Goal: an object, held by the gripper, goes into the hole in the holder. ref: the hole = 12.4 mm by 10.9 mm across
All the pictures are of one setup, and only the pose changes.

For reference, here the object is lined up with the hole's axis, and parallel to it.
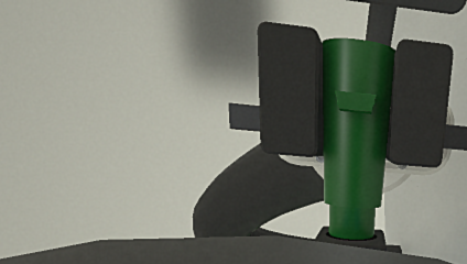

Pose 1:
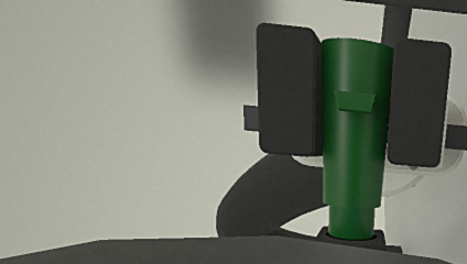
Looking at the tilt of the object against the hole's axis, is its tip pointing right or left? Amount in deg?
0°
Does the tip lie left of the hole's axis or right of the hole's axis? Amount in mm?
0.1 mm left
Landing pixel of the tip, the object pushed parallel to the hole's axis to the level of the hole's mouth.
(351, 235)
